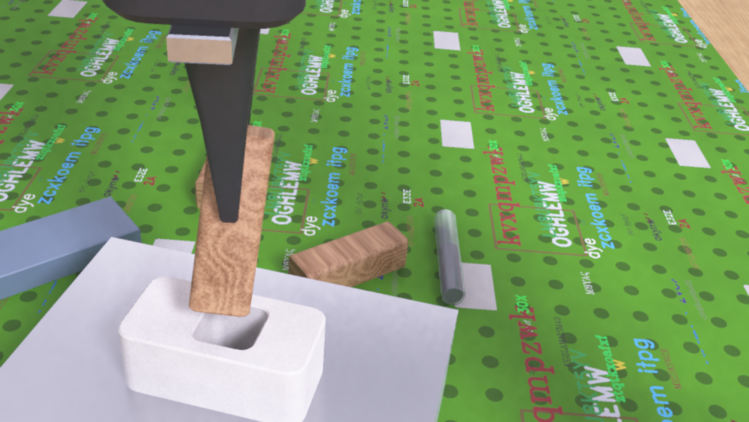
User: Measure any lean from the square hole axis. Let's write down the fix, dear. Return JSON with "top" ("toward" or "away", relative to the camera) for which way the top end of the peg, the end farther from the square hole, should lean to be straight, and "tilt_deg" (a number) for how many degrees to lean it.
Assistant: {"top": "toward", "tilt_deg": 19}
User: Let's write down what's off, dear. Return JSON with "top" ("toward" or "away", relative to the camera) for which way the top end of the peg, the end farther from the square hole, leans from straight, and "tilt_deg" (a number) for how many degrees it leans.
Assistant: {"top": "away", "tilt_deg": 19}
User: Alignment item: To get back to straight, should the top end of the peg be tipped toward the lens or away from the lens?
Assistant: The top end should be tipped 19° toward the lens.
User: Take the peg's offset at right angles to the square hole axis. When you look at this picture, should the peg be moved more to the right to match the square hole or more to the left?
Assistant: right
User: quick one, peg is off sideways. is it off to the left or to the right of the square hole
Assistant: to the left
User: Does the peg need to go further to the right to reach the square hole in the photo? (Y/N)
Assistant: Y
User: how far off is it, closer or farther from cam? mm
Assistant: farther, 1.4 mm
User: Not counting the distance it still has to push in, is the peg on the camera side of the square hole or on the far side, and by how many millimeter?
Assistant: On the far side, 1.4 mm.
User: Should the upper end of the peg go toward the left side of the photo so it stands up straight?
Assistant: Yes
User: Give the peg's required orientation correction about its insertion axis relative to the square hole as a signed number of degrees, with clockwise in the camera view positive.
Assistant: 16°
